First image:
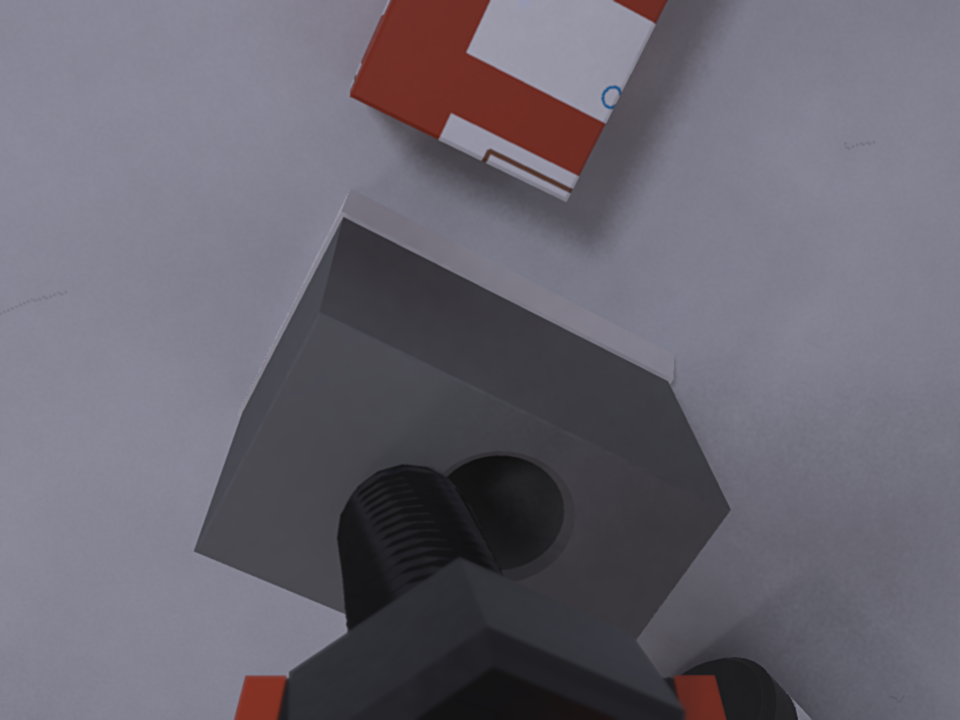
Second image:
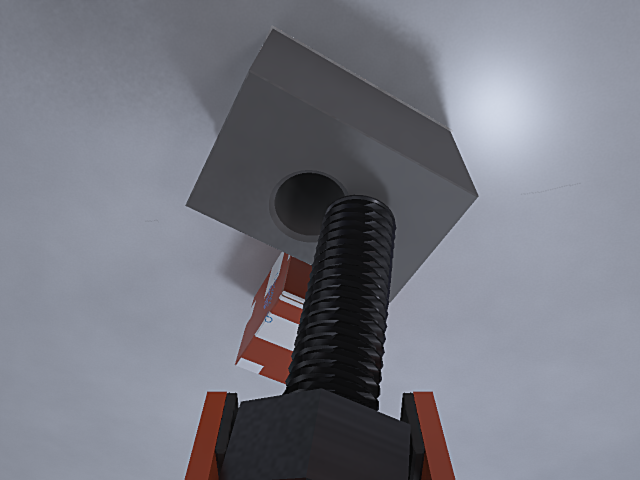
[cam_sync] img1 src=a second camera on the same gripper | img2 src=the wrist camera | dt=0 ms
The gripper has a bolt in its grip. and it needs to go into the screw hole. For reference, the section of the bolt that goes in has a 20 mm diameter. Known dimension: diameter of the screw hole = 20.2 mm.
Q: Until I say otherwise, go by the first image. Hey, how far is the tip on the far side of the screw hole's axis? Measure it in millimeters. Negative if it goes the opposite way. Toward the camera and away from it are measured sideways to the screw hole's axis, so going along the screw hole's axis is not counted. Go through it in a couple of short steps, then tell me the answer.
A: The first image: tip at (405, 528), screw hole at (498, 519)
The second image: tip at (359, 220), screw hole at (310, 207)
Let g be the gap along the axis, d the offset away from the first image's camera, and s the offset to the right in the first image
s ≈ -13.7 mm
In the first image it looks -0.2 mm out along the axis: 0.53 g + 0.85 d + 0.07 s = -0.2
In the second image it looks 1.7 mm out along the axis: 0.5 g - 0.86 d + 0.12 s = 1.7
Solving: g = 4.0 mm, d = -1.6 mm
Answer: -1.6
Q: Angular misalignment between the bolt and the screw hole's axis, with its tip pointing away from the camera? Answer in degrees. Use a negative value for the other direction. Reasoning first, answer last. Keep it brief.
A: If it were straight, the bolt would be seen about 32° from end-on
It's seen about 20° from end-on
Its back end leans 32 - 20 = 12° closer to the camera, so its tip points farther from the camera
Answer: 12
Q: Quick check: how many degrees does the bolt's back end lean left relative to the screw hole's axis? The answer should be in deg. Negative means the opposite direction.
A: -7
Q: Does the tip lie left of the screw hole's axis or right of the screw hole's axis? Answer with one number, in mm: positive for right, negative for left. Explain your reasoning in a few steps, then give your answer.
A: Tip at (405, 528), screw hole at (498, 519)
Gap along the axis ≈ 3.9 mm
Pushed straight in, it lands at (405, 514)
Its miss has a component of 92.1 px left
Scale that way ≈ 6.71 px/mm
Offset = 92.1 / 6.71 = 13.7 mm
Answer: -13.7
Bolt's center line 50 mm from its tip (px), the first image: (453, 690)
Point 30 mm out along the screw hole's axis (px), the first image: (512, 647)
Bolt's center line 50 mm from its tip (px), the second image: (333, 386)
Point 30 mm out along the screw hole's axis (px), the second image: (302, 272)
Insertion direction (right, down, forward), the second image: [0.05, -0.55, 0.84]
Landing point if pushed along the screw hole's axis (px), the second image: (359, 213)
